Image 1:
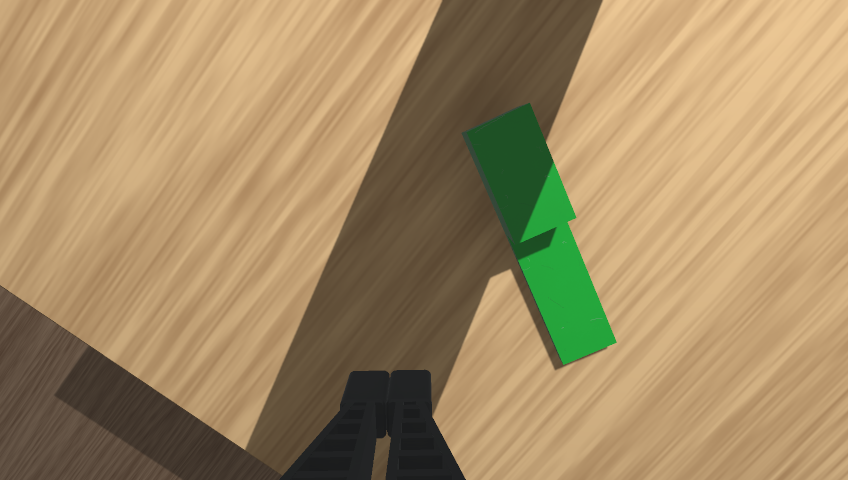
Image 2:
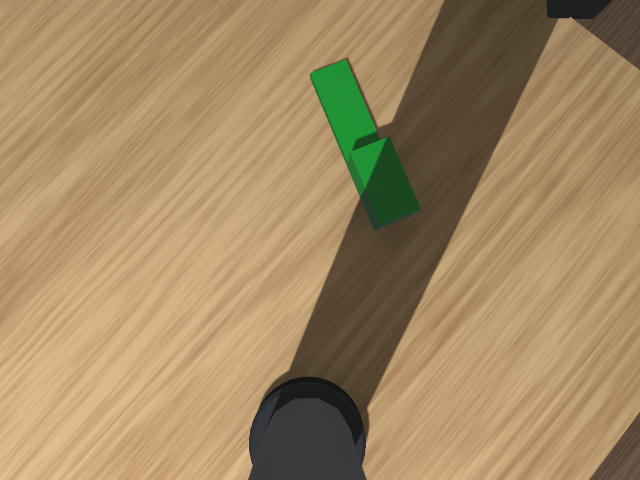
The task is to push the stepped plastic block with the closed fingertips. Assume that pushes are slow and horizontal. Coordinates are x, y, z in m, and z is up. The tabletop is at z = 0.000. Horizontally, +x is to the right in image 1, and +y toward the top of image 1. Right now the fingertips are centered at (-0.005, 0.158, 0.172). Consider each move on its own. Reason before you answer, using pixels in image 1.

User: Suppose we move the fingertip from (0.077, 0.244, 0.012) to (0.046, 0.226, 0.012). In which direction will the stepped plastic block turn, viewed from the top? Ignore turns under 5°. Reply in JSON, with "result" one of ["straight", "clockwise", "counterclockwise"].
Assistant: Center of mass: (529, 206)
Path: (564, 94) to (504, 128)
Looking along the push, its line passes 0.043 m right of the center of mass.
Pushing on the right turns it counterclockwise.
Answer: {"result": "counterclockwise"}

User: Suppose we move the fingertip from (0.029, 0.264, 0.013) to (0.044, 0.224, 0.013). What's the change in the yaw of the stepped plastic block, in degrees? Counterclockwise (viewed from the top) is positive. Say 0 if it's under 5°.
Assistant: Center of mass: (529, 206)
Path: (474, 54) to (501, 132)
Looking along the push, its line passes 0.001 m right of the center of mass.
That leaves almost no lever to turn it.
Answer: 0

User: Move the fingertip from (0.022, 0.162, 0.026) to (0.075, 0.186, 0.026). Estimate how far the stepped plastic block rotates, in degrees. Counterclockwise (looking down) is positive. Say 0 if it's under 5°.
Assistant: Center of mass: (529, 206)
Path: (458, 251) to (561, 206)
Looking along the push, its line passes 0.005 m right of the center of mass.
Pushing on the right turns it counterclockwise.
Answer: 35

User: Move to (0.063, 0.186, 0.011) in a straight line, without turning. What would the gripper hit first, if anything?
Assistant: Path of the gripper's tip: (390, 387) to (532, 202)
Height above the table: 0.172 m to 0.011 m
After 0.149 m, a finger hits the stepped plastic block at (523, 225).
Answer: The stepped plastic block
